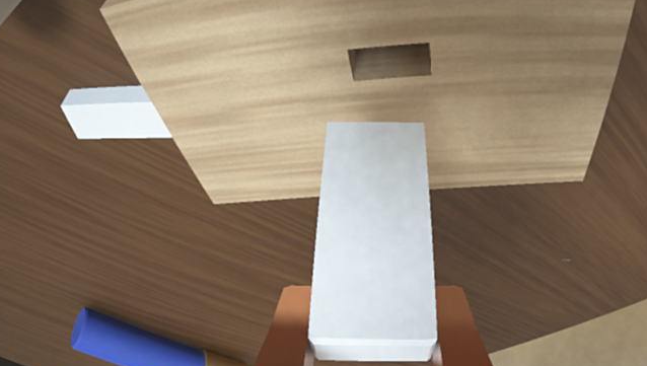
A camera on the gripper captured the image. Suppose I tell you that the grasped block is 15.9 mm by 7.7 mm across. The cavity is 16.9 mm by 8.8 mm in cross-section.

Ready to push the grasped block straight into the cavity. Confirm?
Not yet. Roll the grasped block 7.2 degrees anticlockwise, as seen from its tail end. Shift the grasped block 0.28 cm to the right and 0.31 cm further from the camera. Then guide it straight in.
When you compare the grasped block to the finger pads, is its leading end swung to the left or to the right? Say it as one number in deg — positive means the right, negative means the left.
0.7
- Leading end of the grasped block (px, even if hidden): (375, 135)
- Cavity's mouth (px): (390, 62)
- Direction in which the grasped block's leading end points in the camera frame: [0.01, -0.83, 0.56]
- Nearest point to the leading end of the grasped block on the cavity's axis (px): (391, 147)
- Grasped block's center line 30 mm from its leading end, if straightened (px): (373, 297)
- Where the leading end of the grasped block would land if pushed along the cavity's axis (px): (376, 50)
